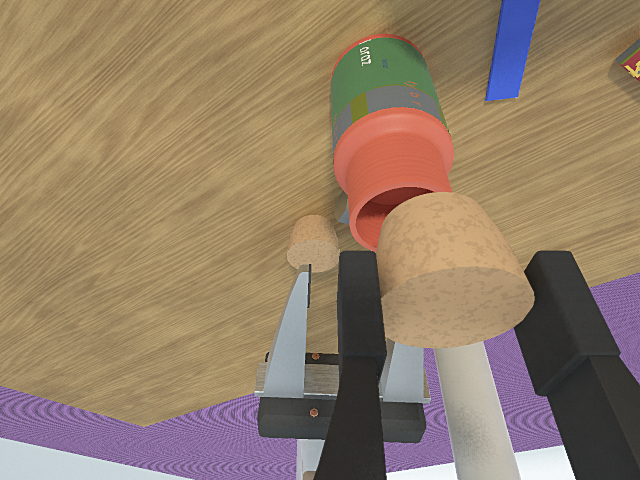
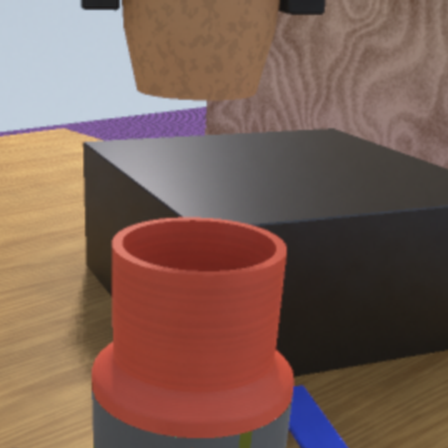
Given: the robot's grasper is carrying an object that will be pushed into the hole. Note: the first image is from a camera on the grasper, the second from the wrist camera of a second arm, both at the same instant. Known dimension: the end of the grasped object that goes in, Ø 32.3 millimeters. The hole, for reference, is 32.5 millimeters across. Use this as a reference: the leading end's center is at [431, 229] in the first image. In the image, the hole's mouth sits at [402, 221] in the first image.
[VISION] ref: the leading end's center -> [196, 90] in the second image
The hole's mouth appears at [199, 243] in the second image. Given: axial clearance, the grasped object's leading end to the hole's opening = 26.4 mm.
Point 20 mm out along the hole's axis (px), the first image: [410, 268]
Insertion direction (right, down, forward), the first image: [0.00, -0.76, 0.65]
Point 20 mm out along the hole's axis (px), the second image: [204, 145]
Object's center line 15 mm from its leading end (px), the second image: [199, 15]
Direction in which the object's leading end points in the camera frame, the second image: [-0.02, 0.86, 0.50]
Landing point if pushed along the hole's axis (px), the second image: [190, 208]
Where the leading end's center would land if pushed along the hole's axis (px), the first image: [416, 163]

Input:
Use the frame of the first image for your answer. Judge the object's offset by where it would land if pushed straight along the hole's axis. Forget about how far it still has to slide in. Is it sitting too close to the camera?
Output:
Yes

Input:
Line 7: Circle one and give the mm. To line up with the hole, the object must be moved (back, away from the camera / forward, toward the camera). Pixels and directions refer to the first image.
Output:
Back, away from the camera, 24.4 mm

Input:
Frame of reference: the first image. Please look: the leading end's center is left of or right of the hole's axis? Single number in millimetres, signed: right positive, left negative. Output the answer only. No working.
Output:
7.8

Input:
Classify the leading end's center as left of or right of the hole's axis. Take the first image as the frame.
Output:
Right

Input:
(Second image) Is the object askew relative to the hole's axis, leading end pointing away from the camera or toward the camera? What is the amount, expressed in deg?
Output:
0 degrees

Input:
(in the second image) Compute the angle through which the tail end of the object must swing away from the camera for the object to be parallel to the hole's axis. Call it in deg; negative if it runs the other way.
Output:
0

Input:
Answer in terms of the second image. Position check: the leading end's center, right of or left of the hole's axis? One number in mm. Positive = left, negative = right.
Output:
2.2
